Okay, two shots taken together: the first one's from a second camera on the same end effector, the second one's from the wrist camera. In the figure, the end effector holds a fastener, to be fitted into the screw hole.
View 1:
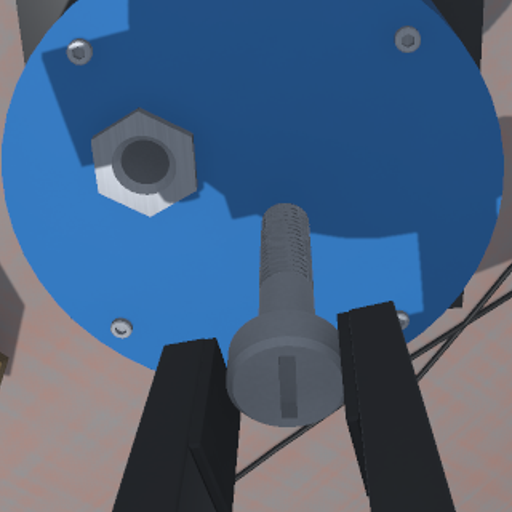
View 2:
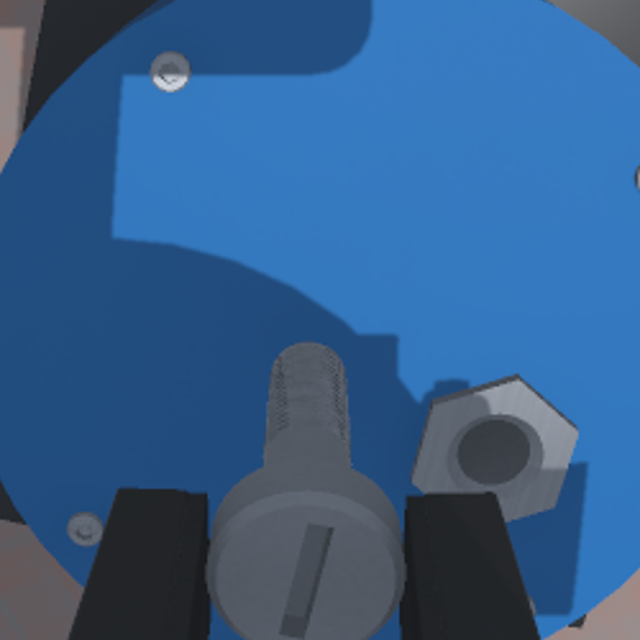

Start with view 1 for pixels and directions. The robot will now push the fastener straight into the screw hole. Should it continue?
Not yet. Shift the fastener 30.8 mm left and 4.1 mm towards the camera. Then push it straight in.
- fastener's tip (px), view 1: (285, 222)
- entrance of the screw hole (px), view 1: (143, 165)
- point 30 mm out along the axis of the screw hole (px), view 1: (119, 239)
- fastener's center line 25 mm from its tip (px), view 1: (286, 292)
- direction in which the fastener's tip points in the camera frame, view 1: [-0.01, -0.38, 0.93]
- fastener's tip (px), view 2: (308, 374)
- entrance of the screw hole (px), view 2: (495, 458)
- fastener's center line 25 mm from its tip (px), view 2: (307, 461)
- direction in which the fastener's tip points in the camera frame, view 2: [0.01, -0.23, 0.97]
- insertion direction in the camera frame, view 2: [0.01, -0.23, 0.97]
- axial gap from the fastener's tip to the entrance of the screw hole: 7.6 mm
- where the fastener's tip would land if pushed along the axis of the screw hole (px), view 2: (308, 353)
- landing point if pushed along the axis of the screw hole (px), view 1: (284, 204)
